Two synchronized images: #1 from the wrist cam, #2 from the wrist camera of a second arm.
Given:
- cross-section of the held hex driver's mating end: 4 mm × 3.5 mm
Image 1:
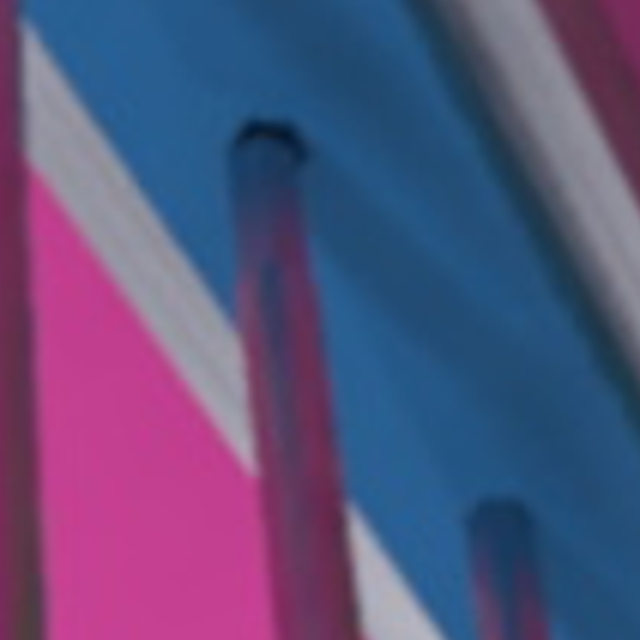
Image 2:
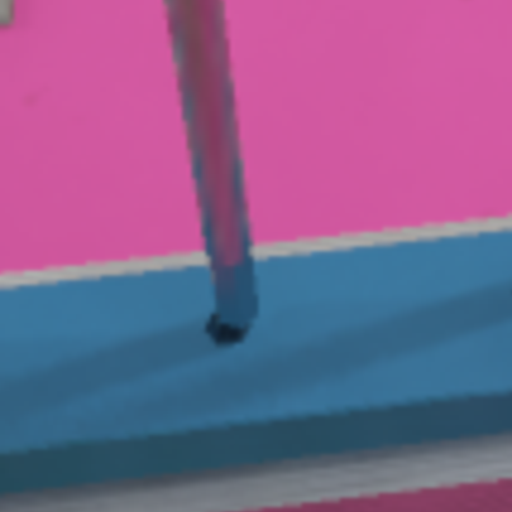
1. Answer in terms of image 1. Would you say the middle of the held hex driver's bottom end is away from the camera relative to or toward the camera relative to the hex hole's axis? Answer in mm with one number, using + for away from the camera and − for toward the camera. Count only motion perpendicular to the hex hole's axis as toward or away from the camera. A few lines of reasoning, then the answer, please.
Image 1: tip at x=262, y=166, hex hole at x=268, y=152
Image 2: tip at x=237, y=310, hex hole at x=227, y=326
Let g be the gap along the axis, d the offset away from image 1's camera, and s the offset to the right in image 1
s ≈ -0.4 mm
In image 1 it looks 0.7 mm out along the axis: 0.59 g + 0.81 d = 0.7
In image 2 it looks 1.1 mm across the axis (right is positive): -0.9 d - 0.43 s = 1.1
Solving: g = 2.6 mm, d = -1.0 mm
=> -1.0
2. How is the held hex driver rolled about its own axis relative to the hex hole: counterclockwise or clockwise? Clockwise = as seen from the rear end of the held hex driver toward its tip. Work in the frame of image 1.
Clockwise
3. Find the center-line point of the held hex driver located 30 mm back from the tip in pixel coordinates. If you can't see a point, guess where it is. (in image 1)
x=313, y=586
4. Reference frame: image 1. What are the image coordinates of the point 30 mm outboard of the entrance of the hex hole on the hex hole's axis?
x=312, y=566
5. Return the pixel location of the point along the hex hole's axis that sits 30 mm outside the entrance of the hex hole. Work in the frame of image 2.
x=194, y=105
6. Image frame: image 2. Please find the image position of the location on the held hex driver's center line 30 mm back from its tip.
x=205, y=85
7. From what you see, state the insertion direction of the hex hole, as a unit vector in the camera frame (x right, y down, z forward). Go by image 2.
[0.00, 0.45, 0.89]
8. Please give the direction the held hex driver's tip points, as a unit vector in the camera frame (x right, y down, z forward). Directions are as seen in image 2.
[0.00, 0.44, 0.90]
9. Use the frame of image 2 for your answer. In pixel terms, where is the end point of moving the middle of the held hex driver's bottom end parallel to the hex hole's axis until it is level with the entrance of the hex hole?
x=239, y=325
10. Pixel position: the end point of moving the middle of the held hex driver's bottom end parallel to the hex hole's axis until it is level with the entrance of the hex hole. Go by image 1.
x=258, y=135
